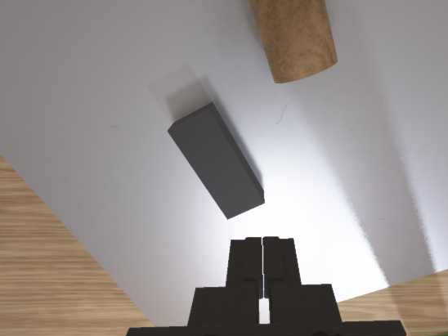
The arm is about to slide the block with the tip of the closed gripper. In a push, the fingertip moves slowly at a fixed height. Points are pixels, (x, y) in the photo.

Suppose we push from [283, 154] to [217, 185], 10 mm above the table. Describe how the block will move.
It slides, and turns clockwise by about 50° (seen from above).
